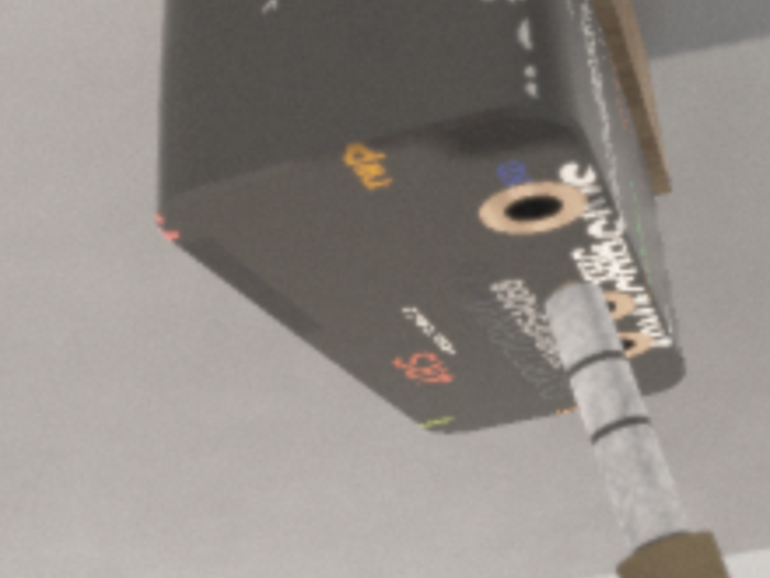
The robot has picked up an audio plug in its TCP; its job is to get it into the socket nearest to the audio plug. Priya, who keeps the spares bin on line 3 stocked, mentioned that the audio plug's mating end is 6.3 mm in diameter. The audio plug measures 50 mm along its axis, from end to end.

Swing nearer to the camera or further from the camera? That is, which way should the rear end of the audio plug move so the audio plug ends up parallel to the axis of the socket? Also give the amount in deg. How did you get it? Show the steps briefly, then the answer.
If it were straight, the audio plug would be seen about 68° from end-on
It's seen about 64° from end-on
Its rear end leans 68 - 64 = 4° nearer to the camera, so its tip points further from the camera
Final answer: further, 4 degrees
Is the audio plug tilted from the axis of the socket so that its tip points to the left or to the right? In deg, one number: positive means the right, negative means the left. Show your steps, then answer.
Tip at (570, 291)
30 mm back along its center line: (664, 552)
If it were straight, that would be at (613, 569)
The difference has a component of 52.5 px to the right
At about 10.12 px/mm, that's 52.5 / 10.12 = 5.2 mm
Its rear end leans asin(5.2 / 30) = 10° that way, so its tip points to the left
Final answer: -10
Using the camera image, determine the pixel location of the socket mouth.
(533, 208)
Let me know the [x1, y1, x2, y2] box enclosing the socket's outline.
[503, 194, 563, 222]
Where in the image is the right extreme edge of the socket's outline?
(563, 204)
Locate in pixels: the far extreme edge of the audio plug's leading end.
(571, 300)
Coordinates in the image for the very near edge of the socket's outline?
(531, 194)
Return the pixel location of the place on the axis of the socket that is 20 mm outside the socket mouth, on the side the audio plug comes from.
(558, 382)
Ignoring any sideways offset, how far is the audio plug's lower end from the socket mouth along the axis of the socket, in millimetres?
9.9 mm
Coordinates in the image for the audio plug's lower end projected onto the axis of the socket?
(545, 291)
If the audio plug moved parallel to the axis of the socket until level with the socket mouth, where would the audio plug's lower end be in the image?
(557, 208)
